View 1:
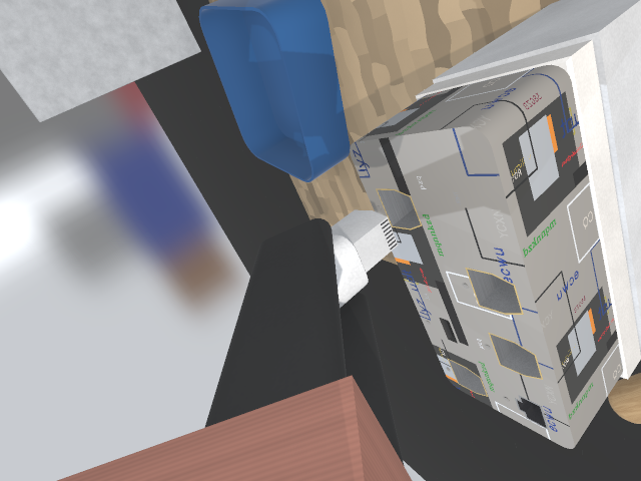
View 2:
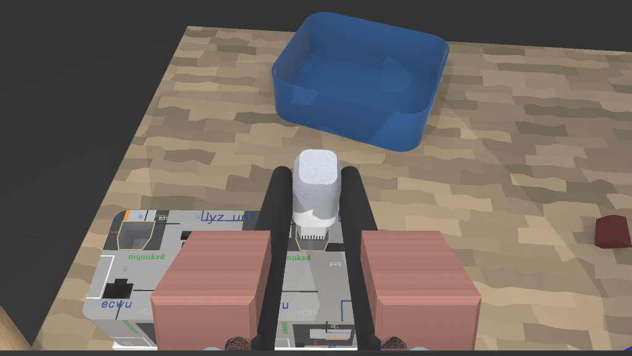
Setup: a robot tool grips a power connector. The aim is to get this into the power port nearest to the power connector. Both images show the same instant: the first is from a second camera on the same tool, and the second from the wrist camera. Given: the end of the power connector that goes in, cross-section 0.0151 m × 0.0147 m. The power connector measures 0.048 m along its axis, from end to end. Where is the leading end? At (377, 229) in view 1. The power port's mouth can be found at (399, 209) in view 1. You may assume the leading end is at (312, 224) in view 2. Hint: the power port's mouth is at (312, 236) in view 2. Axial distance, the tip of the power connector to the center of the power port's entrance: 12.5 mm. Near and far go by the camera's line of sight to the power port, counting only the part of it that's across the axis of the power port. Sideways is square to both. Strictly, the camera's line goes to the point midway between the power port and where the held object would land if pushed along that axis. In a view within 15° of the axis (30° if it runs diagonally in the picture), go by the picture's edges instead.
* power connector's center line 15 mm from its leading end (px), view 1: (346, 253)
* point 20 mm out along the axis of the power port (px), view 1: (359, 241)
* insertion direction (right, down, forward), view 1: [0.74, -0.56, 0.37]
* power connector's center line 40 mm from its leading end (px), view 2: (317, 178)
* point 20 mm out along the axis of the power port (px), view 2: (312, 213)
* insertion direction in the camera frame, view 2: [0.00, 0.61, 0.79]
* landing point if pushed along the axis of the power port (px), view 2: (312, 238)
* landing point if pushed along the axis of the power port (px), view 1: (401, 209)

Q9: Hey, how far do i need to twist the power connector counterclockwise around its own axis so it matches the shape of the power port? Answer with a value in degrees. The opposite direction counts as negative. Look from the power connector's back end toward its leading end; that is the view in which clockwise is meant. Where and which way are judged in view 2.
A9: -0.4

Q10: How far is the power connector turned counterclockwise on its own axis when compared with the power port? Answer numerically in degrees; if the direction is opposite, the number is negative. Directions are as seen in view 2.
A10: 0.4

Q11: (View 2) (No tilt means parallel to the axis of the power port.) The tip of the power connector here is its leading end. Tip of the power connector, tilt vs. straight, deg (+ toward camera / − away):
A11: -4.8°

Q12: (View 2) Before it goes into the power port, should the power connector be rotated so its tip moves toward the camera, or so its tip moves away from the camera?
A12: It should be rotated so its tip moves toward the camera.

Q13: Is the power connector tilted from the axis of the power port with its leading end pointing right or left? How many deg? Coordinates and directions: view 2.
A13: left, 2.9°

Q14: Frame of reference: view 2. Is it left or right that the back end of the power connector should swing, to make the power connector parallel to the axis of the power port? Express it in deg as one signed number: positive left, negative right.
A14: 2.9
